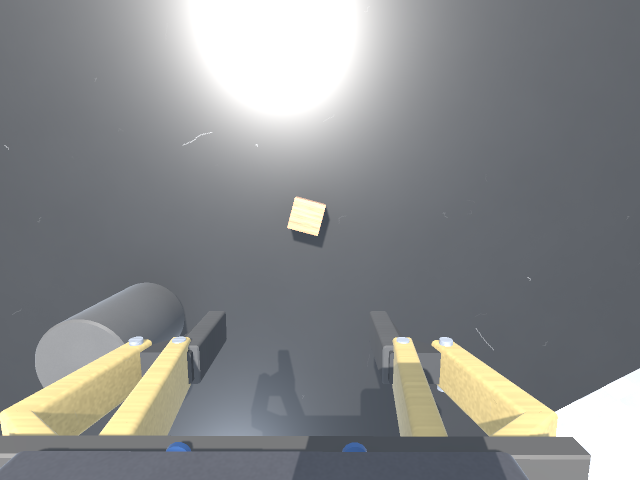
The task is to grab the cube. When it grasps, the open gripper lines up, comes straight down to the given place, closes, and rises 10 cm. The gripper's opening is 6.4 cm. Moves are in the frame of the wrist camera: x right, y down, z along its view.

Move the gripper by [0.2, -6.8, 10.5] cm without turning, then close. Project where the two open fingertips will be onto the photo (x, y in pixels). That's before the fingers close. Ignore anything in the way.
[266, 201] and [352, 201]

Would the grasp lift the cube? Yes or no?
Yes

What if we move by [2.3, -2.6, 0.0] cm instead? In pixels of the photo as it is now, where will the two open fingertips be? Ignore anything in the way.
[277, 267] and [419, 267]

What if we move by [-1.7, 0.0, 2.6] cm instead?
[207, 313] and [330, 314]

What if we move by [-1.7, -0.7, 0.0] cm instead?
[189, 310] and [331, 310]

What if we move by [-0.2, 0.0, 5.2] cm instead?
[246, 304] and [353, 304]

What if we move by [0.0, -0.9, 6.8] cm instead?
[254, 286] and [354, 286]

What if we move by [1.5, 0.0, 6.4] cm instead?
[277, 300] and [378, 300]

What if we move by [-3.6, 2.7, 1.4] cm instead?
[161, 374] and [292, 374]
